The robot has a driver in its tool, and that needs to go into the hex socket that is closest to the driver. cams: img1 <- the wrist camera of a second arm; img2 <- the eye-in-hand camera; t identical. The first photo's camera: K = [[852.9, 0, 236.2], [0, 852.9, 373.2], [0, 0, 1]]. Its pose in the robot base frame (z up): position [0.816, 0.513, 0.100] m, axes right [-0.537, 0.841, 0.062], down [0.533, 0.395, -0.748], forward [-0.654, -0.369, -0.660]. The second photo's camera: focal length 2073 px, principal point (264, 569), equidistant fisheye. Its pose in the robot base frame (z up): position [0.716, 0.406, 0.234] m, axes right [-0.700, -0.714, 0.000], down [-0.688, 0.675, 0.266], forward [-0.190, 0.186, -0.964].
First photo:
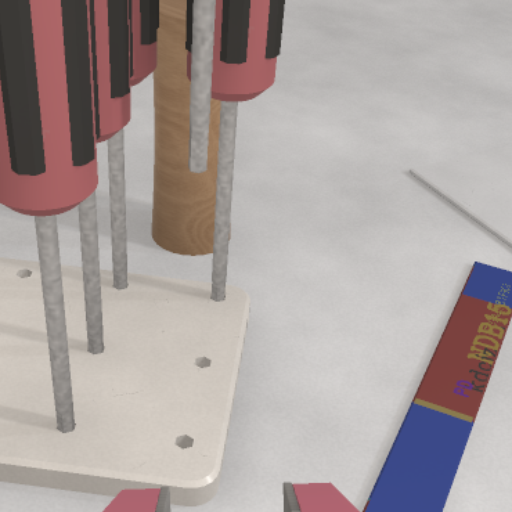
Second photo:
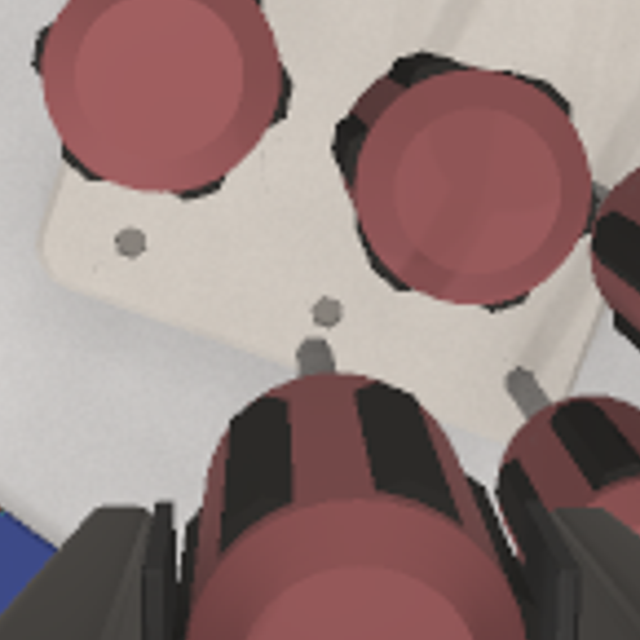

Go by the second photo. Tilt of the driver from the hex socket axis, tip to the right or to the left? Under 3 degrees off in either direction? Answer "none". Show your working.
Tip at (314, 351)
50 mm back along its center line: (328, 455)
If it were straight, that would be at (328, 451)
The difference has a component of 0.1 px to the left
At about 12.13 px/mm, that's 0.1 / 12.13 = 0.0 mm
Its rear end leans asin(0.0 / 50) = 0° that way
Answer: none
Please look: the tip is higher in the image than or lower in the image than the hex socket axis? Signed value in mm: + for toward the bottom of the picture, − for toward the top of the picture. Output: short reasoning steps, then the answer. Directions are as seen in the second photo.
Tip at (314, 351), hex socket at (327, 312)
Gap along the axis ≈ 54.0 mm
Pushed straight in, it lands at (304, 285)
Its miss has a component of 27.4 px toward the top of the picture
Scale that way ≈ 7.5 px/mm
Offset = 27.4 / 7.5 = 3.7 mm
Answer: -3.7
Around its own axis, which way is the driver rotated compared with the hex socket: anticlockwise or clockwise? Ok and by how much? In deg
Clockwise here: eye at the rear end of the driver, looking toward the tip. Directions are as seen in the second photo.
Can't tell exactly from this view: somewhere between 4 degrees clockwise and 26 degrees anticlockwise. A closer look or another angle would help.
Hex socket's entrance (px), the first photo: (202, 362)
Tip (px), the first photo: (197, 169)
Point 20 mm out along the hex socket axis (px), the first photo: (205, 296)
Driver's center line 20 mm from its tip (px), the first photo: (201, 71)
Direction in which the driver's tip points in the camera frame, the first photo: [-0.07, 0.75, 0.66]
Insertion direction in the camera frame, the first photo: [-0.06, 0.75, 0.66]
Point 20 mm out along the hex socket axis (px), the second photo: (332, 336)
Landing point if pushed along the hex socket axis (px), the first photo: (190, 371)
